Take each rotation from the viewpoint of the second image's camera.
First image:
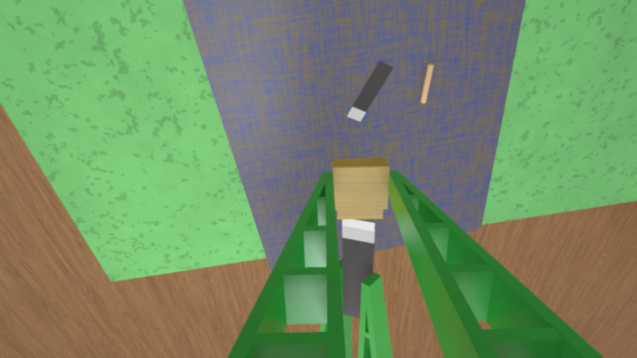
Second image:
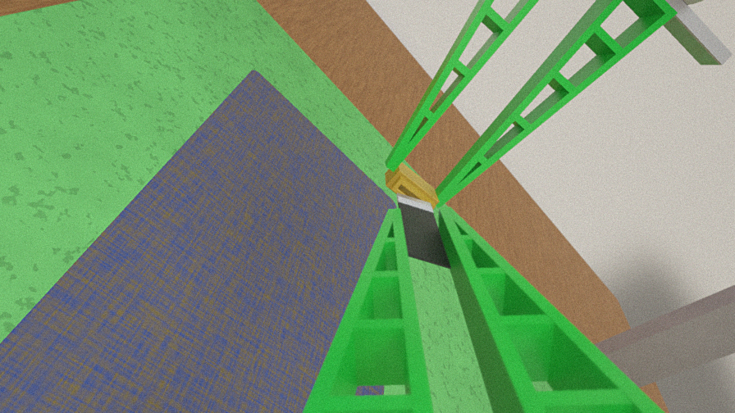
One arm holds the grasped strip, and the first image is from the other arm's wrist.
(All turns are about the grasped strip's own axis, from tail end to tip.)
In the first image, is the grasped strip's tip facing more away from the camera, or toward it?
Toward

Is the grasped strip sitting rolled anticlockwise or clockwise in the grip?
Clockwise
